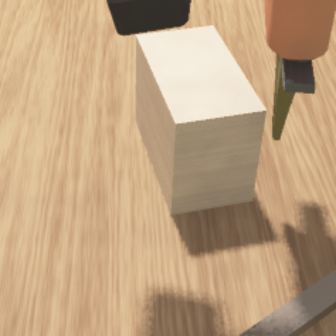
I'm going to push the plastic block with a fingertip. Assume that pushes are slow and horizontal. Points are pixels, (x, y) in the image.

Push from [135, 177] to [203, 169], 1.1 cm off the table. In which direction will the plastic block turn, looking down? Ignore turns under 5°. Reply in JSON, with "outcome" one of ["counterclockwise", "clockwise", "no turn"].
{"outcome": "counterclockwise"}
